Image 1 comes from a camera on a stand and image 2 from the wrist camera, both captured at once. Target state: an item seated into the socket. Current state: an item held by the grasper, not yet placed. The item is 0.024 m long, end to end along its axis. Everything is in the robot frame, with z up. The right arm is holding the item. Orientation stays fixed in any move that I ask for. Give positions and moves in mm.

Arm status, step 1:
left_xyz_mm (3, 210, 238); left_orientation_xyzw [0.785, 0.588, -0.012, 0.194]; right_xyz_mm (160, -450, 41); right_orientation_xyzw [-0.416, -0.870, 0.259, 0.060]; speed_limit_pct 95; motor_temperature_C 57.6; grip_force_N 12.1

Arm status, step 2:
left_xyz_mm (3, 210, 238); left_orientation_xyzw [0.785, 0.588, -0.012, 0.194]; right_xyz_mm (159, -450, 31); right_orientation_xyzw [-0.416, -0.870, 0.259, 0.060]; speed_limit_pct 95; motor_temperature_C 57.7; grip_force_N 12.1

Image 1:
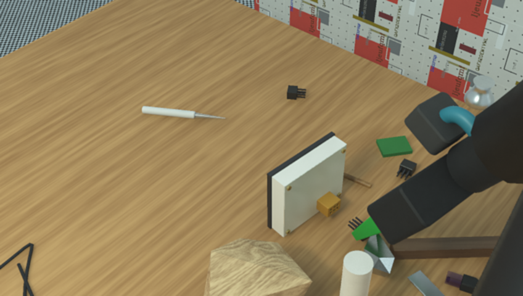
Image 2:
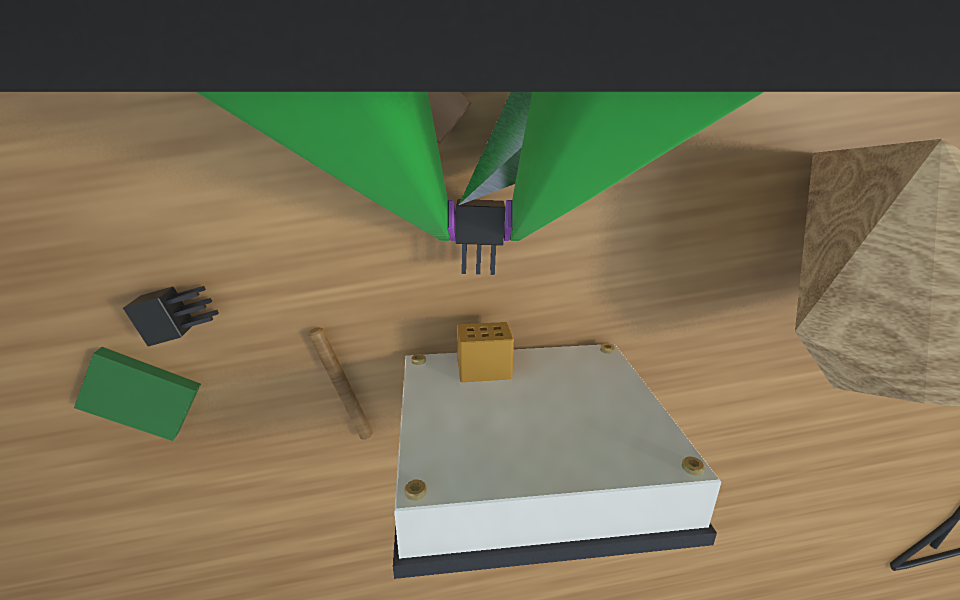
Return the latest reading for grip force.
12.1 N
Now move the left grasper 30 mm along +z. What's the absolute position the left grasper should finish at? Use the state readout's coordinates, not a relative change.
(3, 210, 268)
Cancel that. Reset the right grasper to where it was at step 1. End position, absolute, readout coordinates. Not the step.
(160, -450, 41)
